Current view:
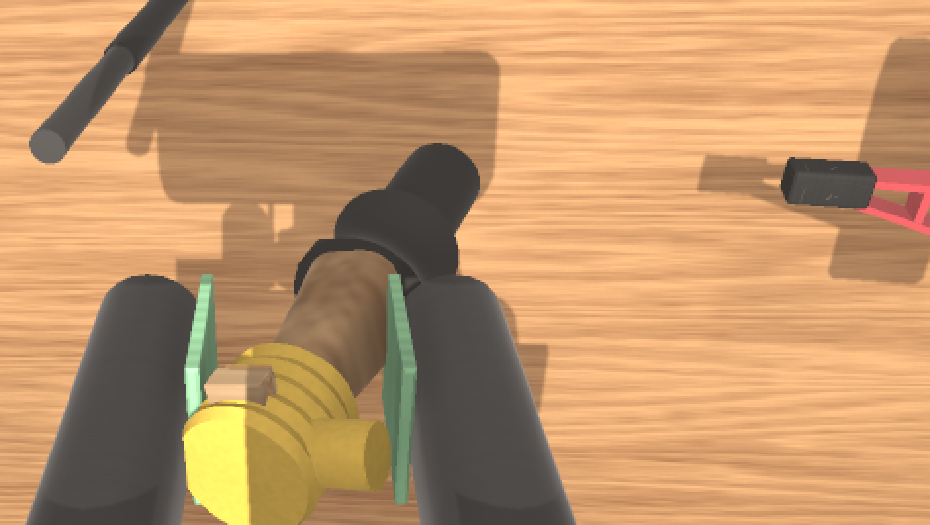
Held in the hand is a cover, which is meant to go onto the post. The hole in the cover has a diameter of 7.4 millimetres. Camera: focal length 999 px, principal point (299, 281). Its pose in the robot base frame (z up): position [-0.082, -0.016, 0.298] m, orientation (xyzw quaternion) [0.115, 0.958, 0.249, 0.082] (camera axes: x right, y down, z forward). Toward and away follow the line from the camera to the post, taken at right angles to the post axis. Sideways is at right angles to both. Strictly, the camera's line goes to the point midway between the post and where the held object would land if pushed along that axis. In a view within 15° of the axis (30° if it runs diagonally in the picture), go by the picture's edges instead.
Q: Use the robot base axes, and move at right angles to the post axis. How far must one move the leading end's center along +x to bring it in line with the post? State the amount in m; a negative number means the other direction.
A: 0.0717
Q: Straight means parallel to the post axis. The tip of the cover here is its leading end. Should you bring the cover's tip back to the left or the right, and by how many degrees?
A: The left, 15°
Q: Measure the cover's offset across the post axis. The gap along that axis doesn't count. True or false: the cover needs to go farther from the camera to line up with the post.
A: True
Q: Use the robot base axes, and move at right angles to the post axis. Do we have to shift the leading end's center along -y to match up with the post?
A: Yes
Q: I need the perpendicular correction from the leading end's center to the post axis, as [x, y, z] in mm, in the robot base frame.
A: [71.7, -9.7, 0.0]
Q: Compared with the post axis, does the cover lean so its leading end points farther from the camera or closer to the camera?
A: Closer
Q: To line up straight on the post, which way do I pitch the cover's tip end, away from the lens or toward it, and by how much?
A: Away from the lens, 9°
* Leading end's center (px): (441, 179)
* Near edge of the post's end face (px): (52, 131)
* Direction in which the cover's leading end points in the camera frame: [0.38, -0.49, 0.78]
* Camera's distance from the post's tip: 19.4 cm
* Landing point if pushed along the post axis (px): (437, 111)
